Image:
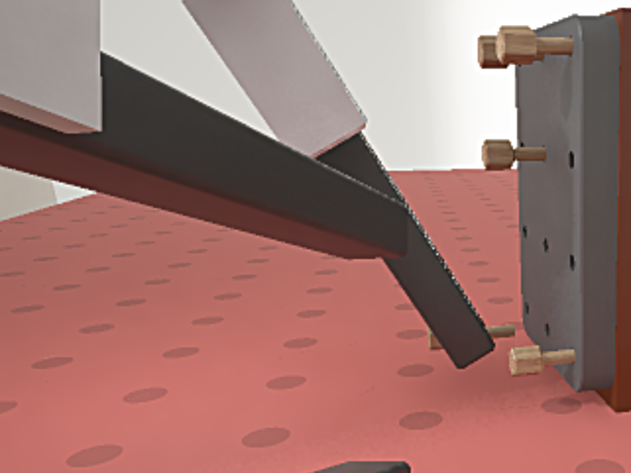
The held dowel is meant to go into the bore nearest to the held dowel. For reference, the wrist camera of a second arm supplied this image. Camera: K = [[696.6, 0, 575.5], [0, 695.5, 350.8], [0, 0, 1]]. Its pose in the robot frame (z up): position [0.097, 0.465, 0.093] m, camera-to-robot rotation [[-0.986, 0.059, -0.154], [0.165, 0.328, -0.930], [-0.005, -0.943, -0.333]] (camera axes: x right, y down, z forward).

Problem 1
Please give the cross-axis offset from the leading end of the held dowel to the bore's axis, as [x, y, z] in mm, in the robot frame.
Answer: [-0.2, 1.0, -0.6]
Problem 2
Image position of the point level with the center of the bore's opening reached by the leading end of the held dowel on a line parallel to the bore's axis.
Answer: [546, 327]
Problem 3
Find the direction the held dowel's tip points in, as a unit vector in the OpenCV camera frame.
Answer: [0.96, -0.09, 0.25]
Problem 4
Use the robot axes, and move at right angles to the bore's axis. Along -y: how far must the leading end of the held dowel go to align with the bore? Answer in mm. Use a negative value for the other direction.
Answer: -1.0
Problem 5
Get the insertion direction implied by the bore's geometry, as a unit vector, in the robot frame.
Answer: [-0.99, -0.15, 0.00]
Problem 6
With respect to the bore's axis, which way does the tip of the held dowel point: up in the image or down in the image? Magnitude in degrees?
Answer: 1.3° down
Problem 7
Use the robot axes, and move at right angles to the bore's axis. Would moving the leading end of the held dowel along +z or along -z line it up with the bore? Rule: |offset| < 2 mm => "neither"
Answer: neither
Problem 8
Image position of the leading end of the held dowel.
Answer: [514, 330]
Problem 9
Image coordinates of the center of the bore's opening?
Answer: [547, 329]
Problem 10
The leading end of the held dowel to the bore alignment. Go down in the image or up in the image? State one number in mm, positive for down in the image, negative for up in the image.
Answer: 0.9
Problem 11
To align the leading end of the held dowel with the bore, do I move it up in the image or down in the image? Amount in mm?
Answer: 0.9 mm down
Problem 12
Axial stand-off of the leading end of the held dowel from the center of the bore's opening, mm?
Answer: 11.9 mm
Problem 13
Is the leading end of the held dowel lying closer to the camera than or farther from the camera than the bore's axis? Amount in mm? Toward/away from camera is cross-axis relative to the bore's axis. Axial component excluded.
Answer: Can't tell exactly from this view: somewhere between 7.0 mm closer and 5.0 mm farther. I'd look again from closer, or from another side.
